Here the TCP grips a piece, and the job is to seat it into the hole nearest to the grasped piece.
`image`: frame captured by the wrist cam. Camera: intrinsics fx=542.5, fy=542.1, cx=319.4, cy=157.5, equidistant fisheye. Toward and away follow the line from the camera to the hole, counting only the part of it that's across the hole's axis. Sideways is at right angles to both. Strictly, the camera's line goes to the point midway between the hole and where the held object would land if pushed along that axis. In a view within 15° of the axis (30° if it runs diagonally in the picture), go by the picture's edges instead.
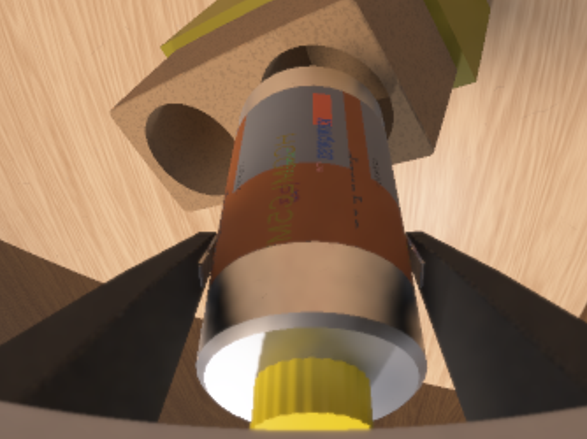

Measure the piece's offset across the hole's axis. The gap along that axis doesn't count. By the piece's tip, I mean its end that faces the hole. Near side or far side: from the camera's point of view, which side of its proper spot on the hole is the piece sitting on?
Near side

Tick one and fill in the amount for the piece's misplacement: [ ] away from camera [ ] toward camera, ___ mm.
Toward camera, 1.8 mm

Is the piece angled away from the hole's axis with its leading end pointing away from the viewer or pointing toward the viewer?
Away

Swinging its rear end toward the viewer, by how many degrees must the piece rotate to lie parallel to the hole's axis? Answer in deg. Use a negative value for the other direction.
-12

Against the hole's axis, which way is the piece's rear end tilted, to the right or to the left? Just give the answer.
Right

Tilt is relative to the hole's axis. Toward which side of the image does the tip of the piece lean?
Left

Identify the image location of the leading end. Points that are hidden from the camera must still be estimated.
(311, 127)

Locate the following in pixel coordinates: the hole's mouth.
(324, 108)

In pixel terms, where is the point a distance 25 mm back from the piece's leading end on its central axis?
(311, 172)

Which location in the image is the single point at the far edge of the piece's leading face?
(286, 174)

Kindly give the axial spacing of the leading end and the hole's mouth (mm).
14.7

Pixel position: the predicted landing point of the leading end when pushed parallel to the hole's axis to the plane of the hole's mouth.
(325, 104)

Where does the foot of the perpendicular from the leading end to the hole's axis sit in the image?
(310, 131)
